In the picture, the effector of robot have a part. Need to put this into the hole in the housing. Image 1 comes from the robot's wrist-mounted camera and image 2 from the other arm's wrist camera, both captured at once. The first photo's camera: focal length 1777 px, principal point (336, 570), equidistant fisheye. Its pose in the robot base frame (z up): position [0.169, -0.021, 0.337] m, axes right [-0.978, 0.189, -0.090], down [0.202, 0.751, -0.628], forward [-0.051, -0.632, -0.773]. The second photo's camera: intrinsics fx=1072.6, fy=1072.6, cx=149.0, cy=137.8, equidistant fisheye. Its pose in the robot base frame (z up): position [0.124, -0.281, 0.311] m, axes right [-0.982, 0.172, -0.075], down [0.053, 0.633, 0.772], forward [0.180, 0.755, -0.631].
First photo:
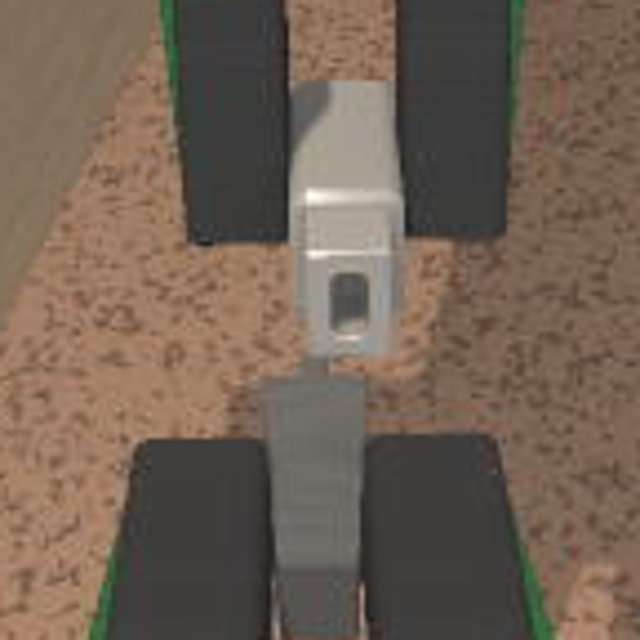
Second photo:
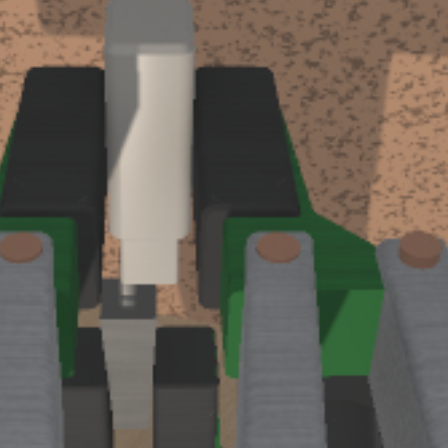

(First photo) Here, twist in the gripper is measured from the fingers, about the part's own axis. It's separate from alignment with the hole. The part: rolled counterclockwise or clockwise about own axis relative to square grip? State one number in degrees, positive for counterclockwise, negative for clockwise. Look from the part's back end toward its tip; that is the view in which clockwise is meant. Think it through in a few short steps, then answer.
Across its tip, its midline runs from (300, 381) to (328, 381)
Square in the fingers, that would run from (300, 381) to (328, 381)
So it's rolled about 0°
Answer: 0
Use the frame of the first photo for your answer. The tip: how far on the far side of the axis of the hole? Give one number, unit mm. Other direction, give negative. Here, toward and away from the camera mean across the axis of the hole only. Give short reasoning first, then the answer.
The first photo: tip at (314, 381), hole at (349, 306)
The second photo: tip at (127, 256), hole at (149, 259)
Let g be the gap along the axis, d the offset away from the first photo's camera, and s the offset to the right in the first photo
s ≈ -3.5 mm
In the first photo it looks 6.9 mm out along the axis: 0.47 g + 0.88 d + 0.02 s = 6.9
In the second photo it looks -0.4 mm out along the axis: 0.73 g - 0.68 d = -0.4
Solving: g = 4.6 mm, d = 5.5 mm
Answer: 5.5
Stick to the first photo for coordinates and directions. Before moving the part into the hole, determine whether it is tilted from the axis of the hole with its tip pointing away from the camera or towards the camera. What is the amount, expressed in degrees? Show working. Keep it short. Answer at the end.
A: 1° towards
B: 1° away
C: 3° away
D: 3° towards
Tip at (314, 381)
30 mm back along its center line: (317, 552)
If it were straight, that would be at (315, 570)
The difference has a component of 18.4 px towards the camera
At about 10.07 px/mm, that's 18.4 / 10.07 = 1.8 mm
Its back end leans asin(1.8 / 30) = 3° that way, so its tip points away from the camera
Answer: C
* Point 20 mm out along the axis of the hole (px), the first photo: (353, 416)
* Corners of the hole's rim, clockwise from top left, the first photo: (330, 275), (367, 274), (368, 336), (331, 337)
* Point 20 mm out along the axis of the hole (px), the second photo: (149, 347)
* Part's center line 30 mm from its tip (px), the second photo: (131, 387)
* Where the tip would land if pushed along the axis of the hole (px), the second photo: (127, 235)
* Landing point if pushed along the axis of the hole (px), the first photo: (314, 357)
